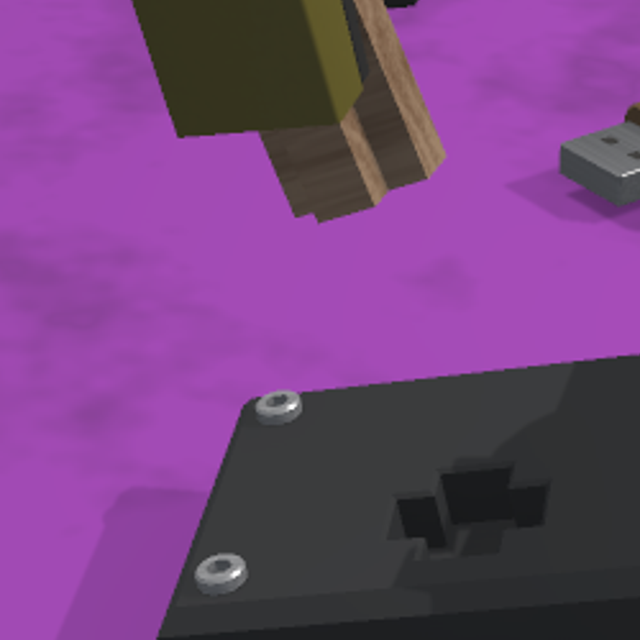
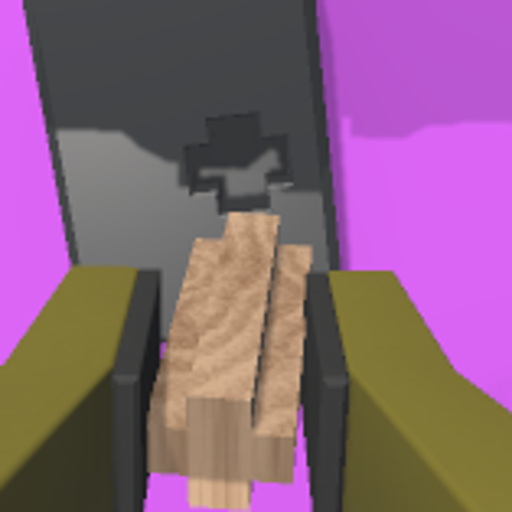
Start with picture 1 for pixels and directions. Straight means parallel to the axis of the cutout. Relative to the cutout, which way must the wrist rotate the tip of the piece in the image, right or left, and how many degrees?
Left, 9 degrees
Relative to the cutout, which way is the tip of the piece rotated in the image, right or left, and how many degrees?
Right, 9 degrees
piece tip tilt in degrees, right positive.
9
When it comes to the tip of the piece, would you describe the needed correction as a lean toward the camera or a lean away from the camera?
Away
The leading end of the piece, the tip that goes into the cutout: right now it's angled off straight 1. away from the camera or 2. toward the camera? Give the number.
2
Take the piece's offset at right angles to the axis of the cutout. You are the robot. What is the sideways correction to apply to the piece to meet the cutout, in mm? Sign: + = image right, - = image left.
+1 mm
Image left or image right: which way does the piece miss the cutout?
Image left
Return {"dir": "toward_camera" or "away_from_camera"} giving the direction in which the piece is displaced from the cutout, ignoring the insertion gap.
{"dir": "toward_camera"}
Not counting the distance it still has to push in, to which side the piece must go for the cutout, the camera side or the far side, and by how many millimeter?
To the far side, 1 mm.
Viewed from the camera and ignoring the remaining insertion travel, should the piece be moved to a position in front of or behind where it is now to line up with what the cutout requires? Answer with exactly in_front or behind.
behind
